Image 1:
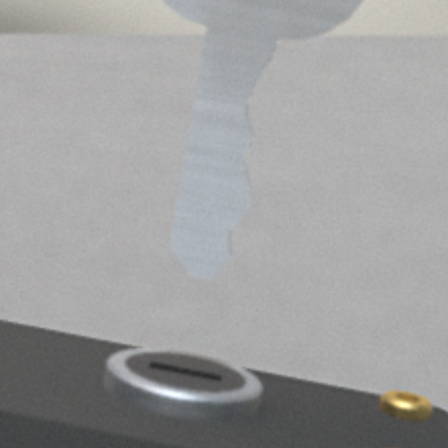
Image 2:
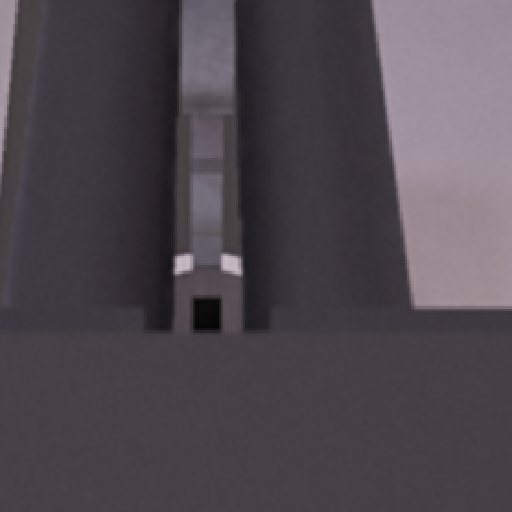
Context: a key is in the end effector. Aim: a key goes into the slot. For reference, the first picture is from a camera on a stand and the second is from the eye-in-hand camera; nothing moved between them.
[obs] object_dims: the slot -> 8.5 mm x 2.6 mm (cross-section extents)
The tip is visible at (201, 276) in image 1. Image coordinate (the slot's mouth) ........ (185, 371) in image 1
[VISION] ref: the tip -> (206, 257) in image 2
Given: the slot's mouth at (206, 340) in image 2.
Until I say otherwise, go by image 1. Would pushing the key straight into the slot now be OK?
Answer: Yes. It's lined up and straight, so push it straight in.
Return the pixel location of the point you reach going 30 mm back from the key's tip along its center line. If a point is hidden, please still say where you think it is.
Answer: (249, 10)
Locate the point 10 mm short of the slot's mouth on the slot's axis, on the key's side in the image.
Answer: (200, 288)
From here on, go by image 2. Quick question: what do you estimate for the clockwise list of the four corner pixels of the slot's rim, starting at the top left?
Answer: (191, 297), (222, 297), (222, 385), (190, 385)
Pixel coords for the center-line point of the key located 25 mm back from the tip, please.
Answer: (207, 51)
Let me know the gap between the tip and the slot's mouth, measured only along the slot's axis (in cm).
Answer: 1.1 cm
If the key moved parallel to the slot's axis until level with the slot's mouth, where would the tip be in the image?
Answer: (206, 339)
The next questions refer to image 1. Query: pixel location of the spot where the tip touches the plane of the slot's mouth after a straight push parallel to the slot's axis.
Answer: (184, 371)
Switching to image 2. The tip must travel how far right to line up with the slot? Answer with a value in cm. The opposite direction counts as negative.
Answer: 0.0
